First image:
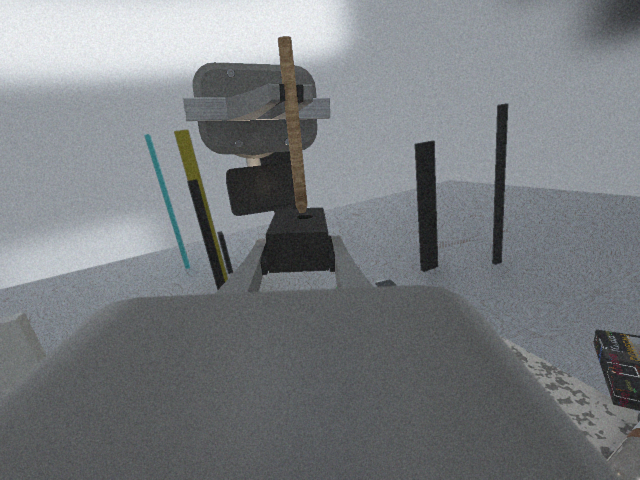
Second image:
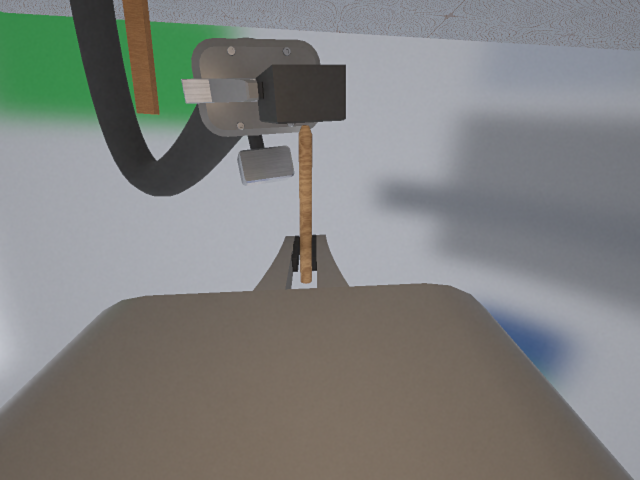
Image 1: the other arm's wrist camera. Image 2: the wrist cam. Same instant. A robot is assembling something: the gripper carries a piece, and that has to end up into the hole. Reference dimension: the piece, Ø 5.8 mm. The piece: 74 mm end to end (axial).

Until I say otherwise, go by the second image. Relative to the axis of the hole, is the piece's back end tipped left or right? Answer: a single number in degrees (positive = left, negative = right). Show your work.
Tip at (305, 125)
50 mm back along its center line: (305, 237)
If it were straight, that would be at (311, 237)
The difference has a component of 5.6 px left
At about 2.1 px/mm, that's 5.6 / 2.1 = 2.7 mm
Its back end leans asin(2.7 / 50) = 3° that way, so its tip points right
Answer: 3

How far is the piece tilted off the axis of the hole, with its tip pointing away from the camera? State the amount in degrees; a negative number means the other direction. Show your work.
Tip at (305, 125)
50 mm back along its center line: (305, 237)
If it were straight, that would be at (311, 237)
The difference has a component of 0.3 px away from the camera
At about 0.79 px/mm, that's 0.3 / 0.79 = 0.4 mm
Its back end leans asin(0.4 / 50) = 0° that way
Answer: 0
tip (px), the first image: (302, 212)
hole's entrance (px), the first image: (304, 216)
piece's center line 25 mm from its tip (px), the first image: (297, 160)
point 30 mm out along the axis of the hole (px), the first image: (301, 152)
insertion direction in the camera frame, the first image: [0.03, 0.95, 0.32]
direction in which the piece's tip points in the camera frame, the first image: [0.08, 0.94, 0.34]
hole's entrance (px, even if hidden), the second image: (305, 120)
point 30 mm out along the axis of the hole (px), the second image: (309, 190)
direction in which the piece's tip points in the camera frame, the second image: [0.01, -0.92, -0.39]
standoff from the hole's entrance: 1.6 mm
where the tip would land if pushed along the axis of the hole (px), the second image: (305, 121)
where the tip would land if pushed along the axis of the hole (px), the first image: (302, 215)
